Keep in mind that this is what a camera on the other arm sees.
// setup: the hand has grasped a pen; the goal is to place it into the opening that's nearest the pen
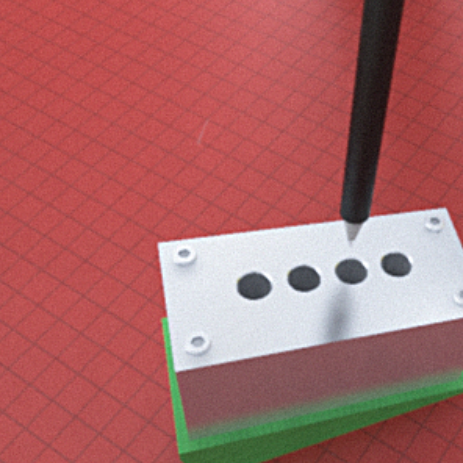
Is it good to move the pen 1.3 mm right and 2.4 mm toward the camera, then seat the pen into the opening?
Yes. It's already straight, so go ahead.
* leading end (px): [350, 245]
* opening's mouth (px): [351, 270]
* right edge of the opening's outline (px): [367, 273]
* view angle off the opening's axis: 36°
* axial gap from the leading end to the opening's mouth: 7.2 mm
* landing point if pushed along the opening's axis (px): [347, 262]
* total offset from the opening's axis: 2.8 mm
